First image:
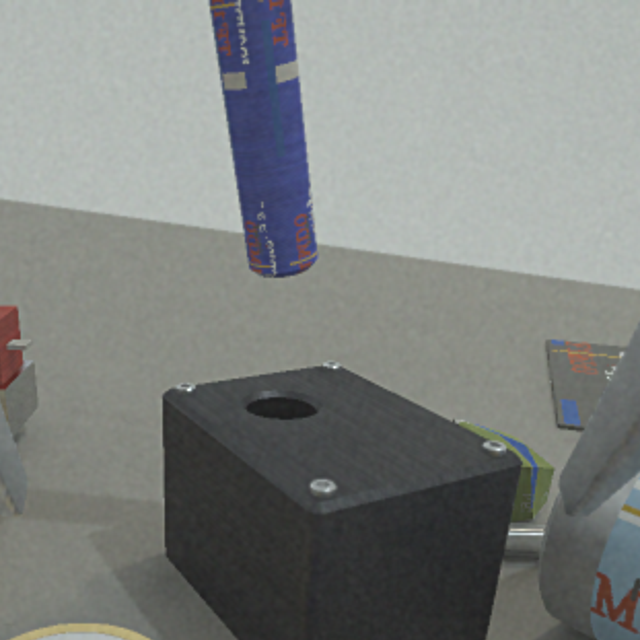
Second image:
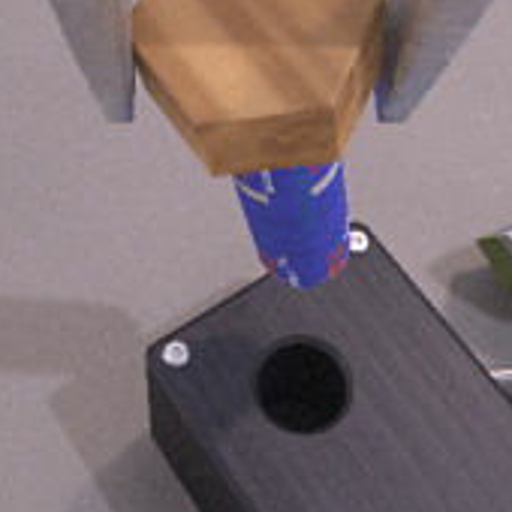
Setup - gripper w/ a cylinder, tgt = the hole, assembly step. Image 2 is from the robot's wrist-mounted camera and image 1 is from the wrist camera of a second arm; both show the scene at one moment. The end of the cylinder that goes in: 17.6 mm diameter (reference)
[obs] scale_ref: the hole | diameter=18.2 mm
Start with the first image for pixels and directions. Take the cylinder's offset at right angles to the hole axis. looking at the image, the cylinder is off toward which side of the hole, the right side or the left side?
the left side

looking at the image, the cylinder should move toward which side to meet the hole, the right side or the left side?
the right side

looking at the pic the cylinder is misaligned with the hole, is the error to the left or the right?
to the left

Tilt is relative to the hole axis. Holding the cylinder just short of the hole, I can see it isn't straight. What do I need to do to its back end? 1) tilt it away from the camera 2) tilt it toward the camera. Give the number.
1

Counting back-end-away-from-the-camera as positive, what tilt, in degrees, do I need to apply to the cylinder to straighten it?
6.9 degrees

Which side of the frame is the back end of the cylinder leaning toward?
Left

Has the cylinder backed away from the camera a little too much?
Yes

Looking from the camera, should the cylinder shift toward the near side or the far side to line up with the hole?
Near side
